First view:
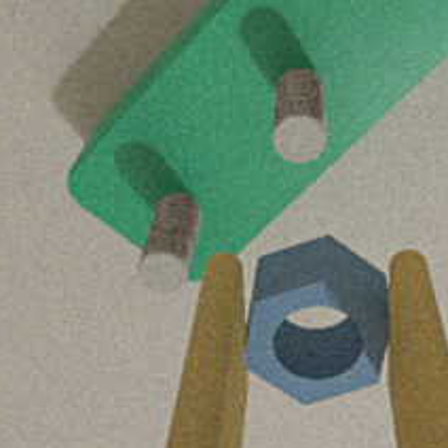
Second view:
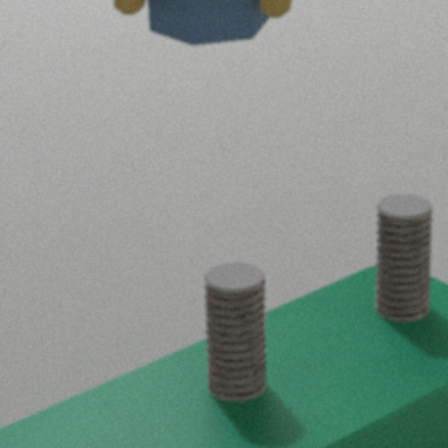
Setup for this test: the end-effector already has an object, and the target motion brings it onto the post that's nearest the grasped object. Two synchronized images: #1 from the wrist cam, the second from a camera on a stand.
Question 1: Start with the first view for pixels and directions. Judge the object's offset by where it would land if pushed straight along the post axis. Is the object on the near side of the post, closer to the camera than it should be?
Yes
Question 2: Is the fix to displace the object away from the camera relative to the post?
Yes
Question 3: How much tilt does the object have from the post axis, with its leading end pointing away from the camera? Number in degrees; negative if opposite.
0
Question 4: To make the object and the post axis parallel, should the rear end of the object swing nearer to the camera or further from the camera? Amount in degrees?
0°
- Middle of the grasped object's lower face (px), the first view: [315, 294]
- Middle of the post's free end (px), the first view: [299, 139]
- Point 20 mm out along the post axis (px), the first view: [297, 202]
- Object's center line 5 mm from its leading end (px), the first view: [316, 322]
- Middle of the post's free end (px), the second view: [234, 275]
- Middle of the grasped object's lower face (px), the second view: [210, 25]
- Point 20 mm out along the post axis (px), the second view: [231, 160]
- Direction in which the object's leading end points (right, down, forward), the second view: [0.00, 0.90, 0.43]
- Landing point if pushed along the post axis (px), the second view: [217, 277]
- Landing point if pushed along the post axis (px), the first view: [313, 133]
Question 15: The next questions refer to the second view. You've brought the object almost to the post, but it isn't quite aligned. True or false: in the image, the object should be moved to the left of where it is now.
False
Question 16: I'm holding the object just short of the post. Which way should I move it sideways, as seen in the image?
Right.
